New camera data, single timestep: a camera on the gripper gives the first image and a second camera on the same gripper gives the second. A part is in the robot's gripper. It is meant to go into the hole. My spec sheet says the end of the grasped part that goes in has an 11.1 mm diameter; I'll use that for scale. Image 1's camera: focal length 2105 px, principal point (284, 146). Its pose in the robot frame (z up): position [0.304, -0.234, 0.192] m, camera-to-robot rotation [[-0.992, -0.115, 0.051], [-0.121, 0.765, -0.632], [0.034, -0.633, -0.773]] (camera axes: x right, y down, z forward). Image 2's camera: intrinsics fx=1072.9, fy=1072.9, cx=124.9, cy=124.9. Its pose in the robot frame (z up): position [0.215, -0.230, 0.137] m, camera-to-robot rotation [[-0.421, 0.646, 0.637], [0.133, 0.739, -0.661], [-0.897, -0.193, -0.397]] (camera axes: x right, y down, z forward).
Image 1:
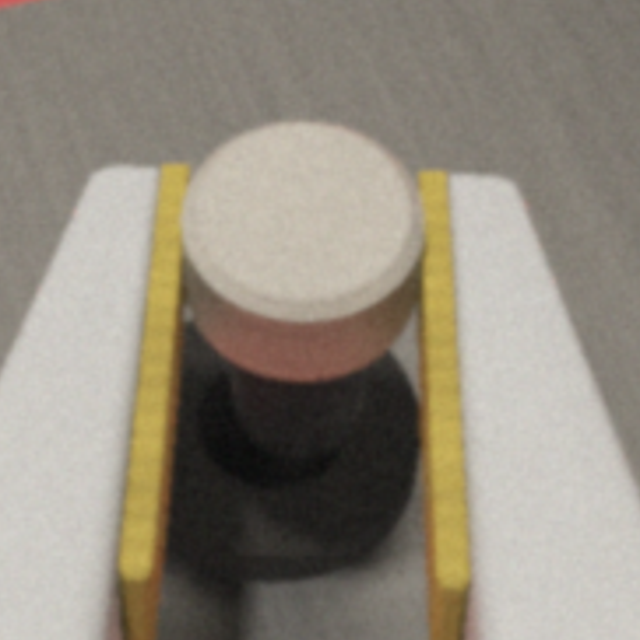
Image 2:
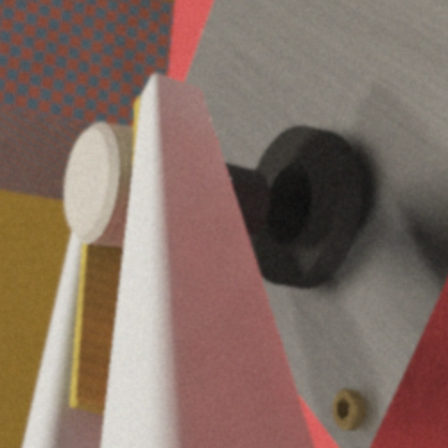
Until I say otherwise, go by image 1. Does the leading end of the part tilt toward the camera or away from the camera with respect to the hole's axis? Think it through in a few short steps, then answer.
If it were straight, the part would be seen about 32° from end-on
It's seen about 29° from end-on
Its rear end leans 32 - 29 = 3° toward the camera, so its leading end points away from the camera
Answer: Away
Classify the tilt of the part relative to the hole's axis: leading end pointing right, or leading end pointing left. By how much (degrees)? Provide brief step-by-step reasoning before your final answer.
Leading end at (298, 401)
20 mm back along its center line: (302, 251)
If it were straight, that would be at (310, 238)
The difference has a component of 7.3 px left
At about 15.29 px/mm, that's 7.3 / 15.29 = 0.5 mm
Its rear end leans asin(0.5 / 20) = 1° that way, so its leading end points right
Answer: Right, 1 deg
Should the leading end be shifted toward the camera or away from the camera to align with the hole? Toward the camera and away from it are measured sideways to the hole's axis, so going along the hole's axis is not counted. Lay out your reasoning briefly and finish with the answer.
Image 1: leading end at (298, 401), hole at (272, 422)
Image 2: leading end at (251, 203), hole at (288, 204)
Let g be the gap along the axis, d the offset away from image 1's camera, and s the offset to the right in image 1
s ≈ 1.8 mm
In image 1 it looks 1.6 mm out along the axis: 0.53 g + 0.85 d - 0.01 s = 1.6
In image 2 it looks 4.9 mm out along the axis: 0.84 g + 0.4 d - 0.37 s = 4.9
Solving: g = 8.1 mm, d = -3.2 mm
Answer: Away
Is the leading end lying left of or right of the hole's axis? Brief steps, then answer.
Leading end at (298, 401), hole at (272, 422)
Gap along the axis ≈ 8.1 mm
Pushed straight in, it lands at (294, 459)
Its miss has a component of 24.1 px right
Scale that way ≈ 13.09 px/mm
Offset = 24.1 / 13.09 = 1.8 mm
Answer: Right
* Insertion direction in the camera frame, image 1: [-0.03, 0.63, 0.77]
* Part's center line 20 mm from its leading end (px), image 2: (119, 185)
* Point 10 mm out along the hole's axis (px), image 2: (227, 192)
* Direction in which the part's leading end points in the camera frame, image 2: [0.90, 0.14, 0.42]
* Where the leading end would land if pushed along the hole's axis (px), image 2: (300, 212)
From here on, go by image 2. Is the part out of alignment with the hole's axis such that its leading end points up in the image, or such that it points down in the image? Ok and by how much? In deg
Up, 3 deg
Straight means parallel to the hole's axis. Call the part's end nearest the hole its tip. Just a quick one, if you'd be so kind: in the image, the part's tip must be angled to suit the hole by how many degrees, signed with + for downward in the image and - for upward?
+3°
